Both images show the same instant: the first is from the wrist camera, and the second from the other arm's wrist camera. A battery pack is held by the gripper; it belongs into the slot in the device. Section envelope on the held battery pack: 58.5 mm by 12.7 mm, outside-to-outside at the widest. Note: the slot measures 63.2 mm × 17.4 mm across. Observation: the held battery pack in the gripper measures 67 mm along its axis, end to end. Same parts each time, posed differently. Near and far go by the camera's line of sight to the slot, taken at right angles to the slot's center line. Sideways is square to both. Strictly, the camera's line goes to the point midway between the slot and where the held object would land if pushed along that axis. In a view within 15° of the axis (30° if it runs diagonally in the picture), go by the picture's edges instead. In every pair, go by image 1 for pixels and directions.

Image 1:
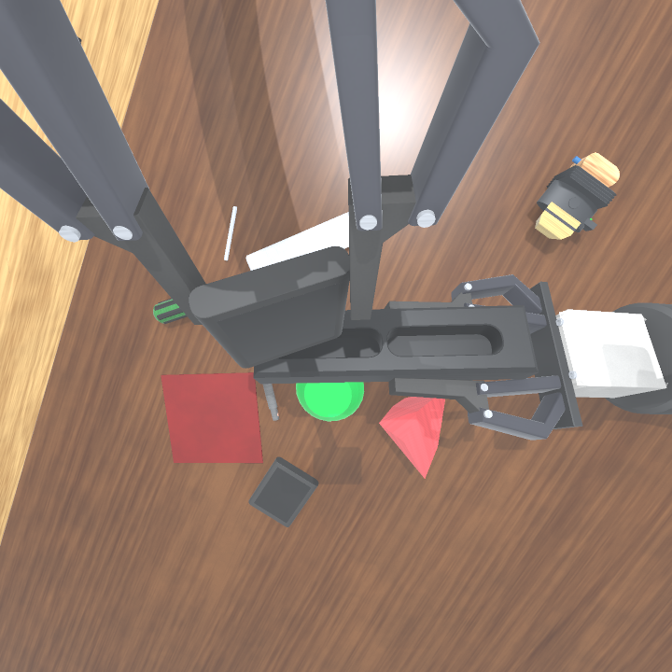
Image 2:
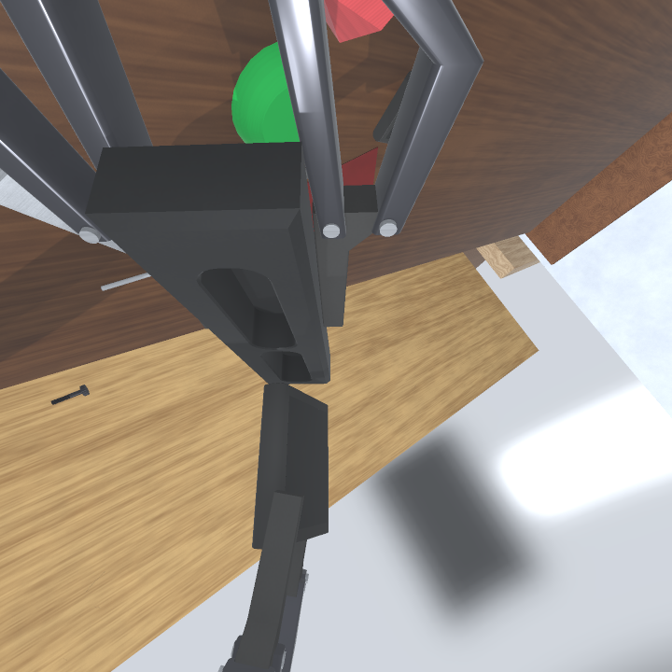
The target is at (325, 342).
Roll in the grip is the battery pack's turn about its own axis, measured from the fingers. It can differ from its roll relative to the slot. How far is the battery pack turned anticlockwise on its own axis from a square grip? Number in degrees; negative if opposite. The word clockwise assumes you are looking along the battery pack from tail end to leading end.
20

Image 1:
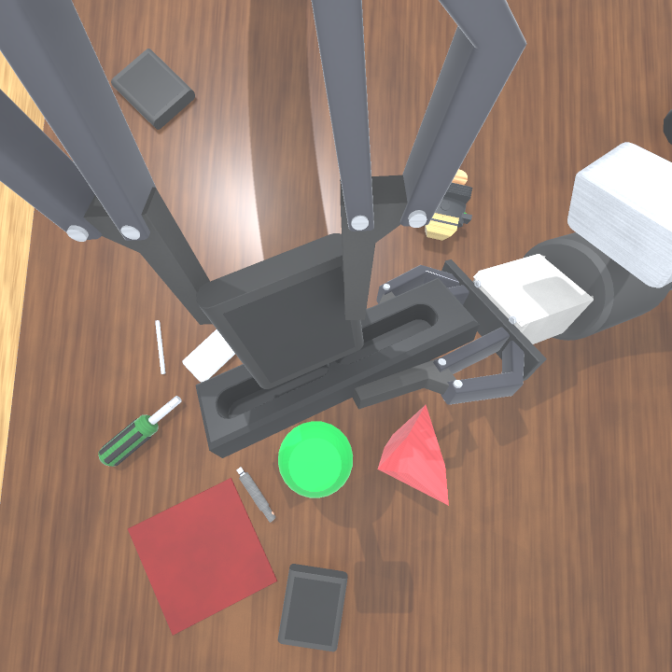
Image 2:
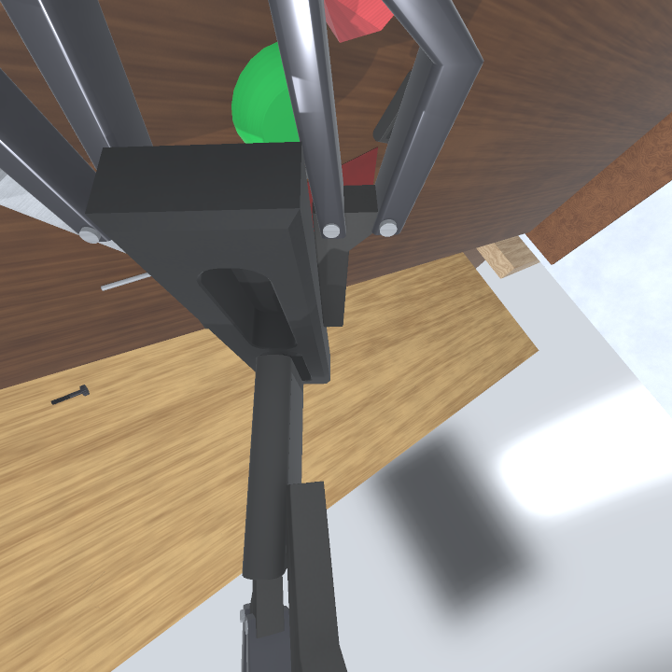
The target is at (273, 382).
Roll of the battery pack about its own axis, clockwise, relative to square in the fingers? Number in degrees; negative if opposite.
-22

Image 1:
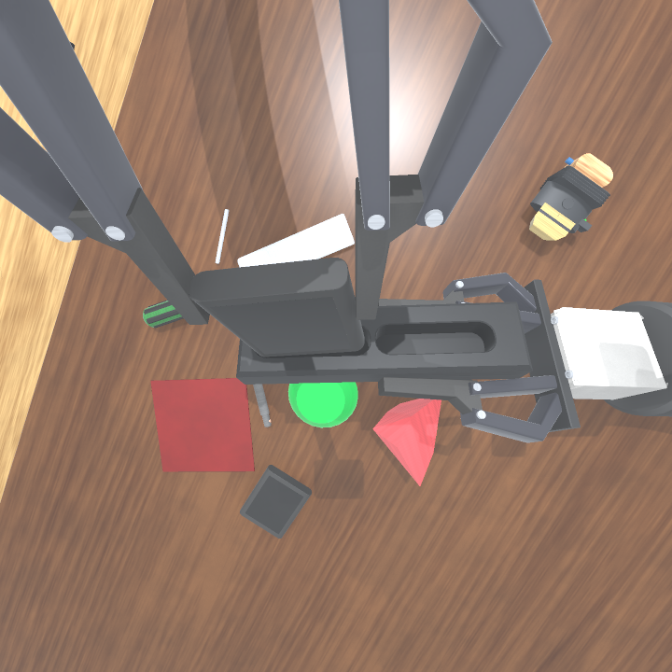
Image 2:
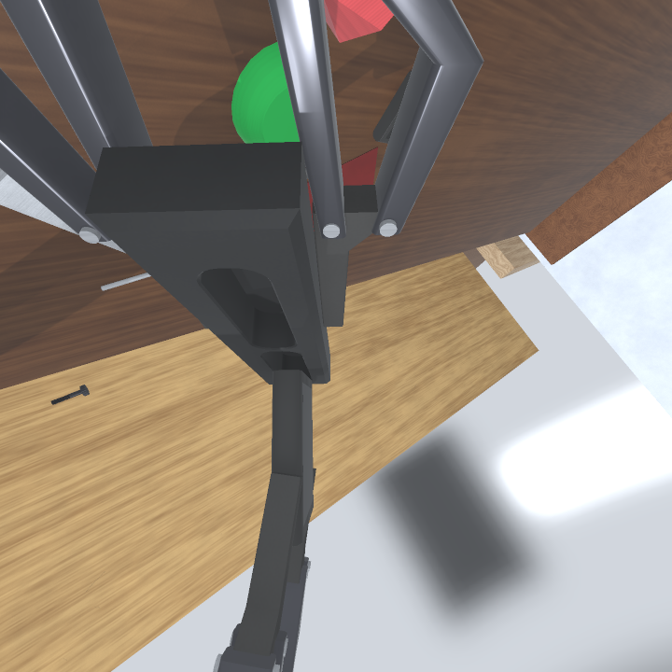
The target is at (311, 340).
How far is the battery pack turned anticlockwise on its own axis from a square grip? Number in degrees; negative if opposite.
0
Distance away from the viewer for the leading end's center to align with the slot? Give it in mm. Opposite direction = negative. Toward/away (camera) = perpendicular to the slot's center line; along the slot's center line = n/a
2.2

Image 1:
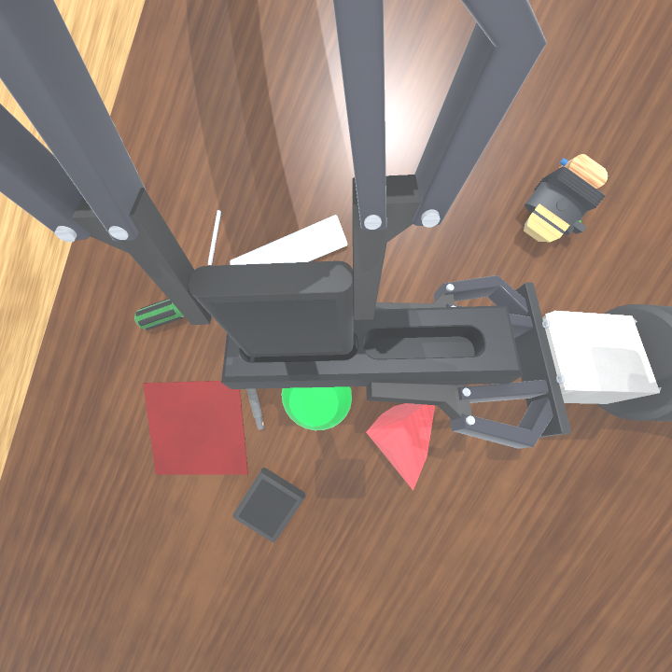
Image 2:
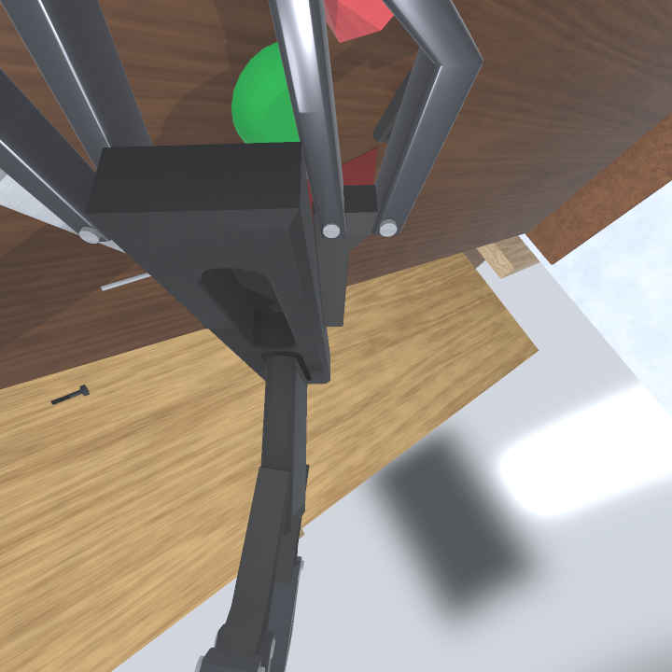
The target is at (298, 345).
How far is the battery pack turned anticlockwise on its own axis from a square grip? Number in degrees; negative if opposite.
0
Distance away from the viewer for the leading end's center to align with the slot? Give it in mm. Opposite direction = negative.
0.0

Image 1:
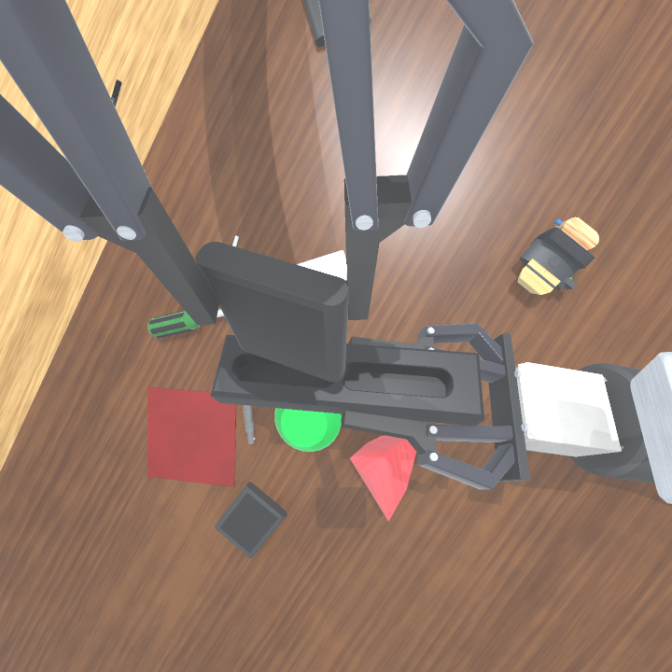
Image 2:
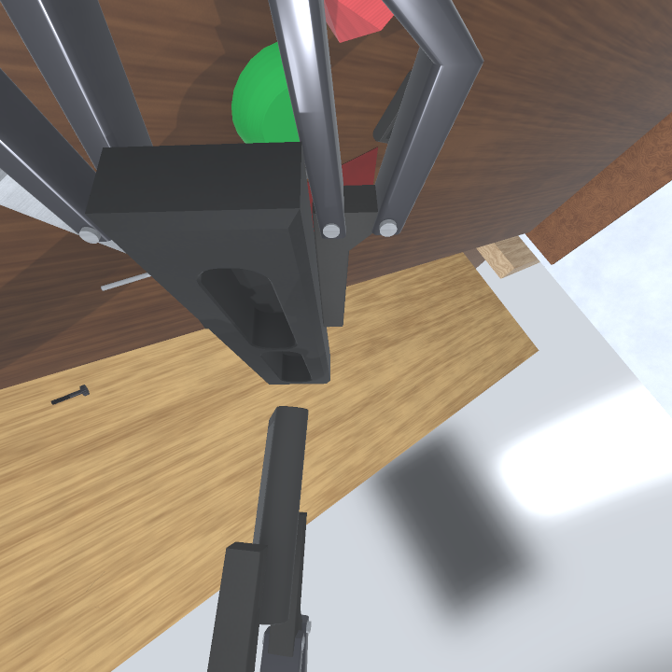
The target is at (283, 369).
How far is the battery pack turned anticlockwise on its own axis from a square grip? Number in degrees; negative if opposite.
-21
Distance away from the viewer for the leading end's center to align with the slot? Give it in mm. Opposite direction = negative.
4.8

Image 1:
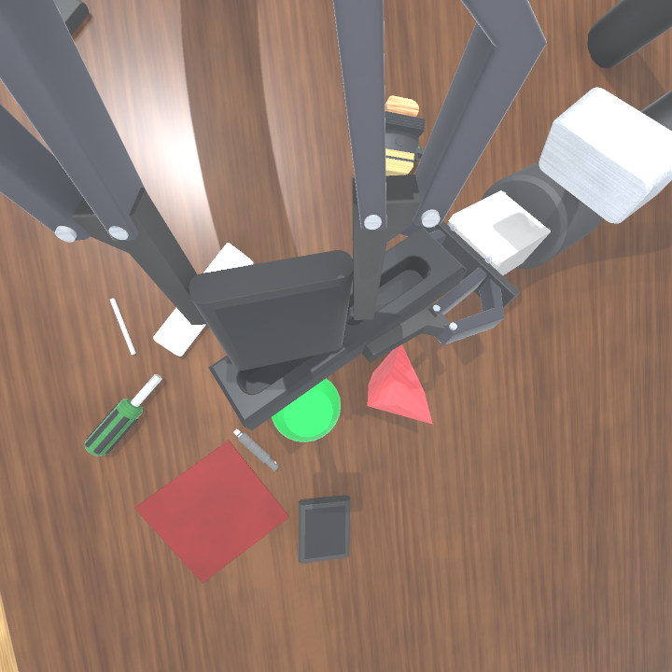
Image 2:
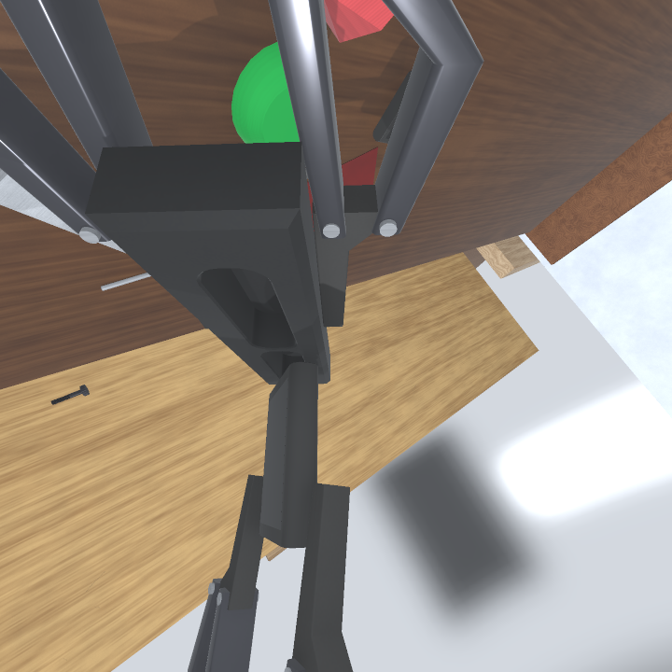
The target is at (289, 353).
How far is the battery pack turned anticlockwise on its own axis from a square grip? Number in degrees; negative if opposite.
14
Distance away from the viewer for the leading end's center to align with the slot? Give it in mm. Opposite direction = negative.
0.7
